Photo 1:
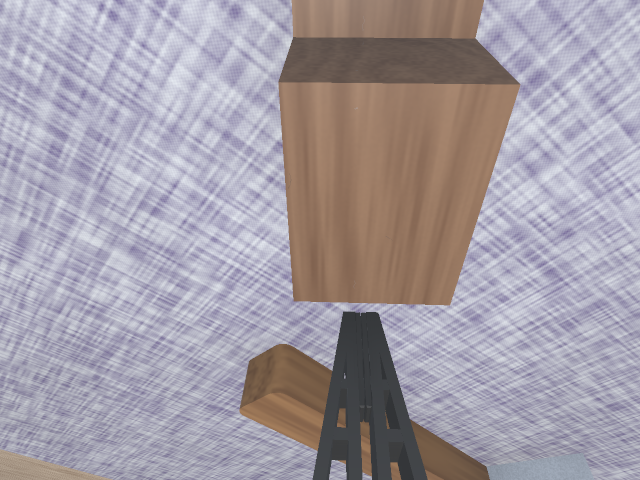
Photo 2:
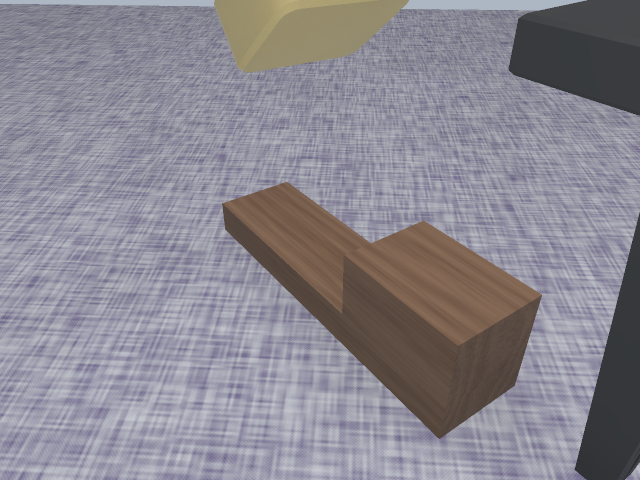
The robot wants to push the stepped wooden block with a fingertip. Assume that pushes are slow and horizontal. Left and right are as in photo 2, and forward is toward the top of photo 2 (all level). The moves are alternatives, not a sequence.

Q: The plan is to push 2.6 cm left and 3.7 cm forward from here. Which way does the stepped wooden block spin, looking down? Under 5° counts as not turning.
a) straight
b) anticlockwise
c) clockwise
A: a

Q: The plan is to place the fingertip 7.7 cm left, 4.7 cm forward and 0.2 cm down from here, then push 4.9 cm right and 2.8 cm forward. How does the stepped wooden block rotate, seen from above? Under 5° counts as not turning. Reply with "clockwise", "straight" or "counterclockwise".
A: counterclockwise

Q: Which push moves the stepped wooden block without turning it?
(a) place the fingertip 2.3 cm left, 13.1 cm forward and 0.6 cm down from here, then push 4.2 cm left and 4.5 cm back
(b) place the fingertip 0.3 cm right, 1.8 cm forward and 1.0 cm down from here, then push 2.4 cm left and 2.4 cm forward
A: (b)

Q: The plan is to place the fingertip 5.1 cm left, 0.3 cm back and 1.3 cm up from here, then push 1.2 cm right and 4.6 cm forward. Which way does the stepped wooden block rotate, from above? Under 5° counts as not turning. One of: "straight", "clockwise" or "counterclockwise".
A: counterclockwise

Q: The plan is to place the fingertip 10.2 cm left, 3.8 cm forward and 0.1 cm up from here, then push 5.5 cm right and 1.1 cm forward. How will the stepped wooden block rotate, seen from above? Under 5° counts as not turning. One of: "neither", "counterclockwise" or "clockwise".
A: counterclockwise

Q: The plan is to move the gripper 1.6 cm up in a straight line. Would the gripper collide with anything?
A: No
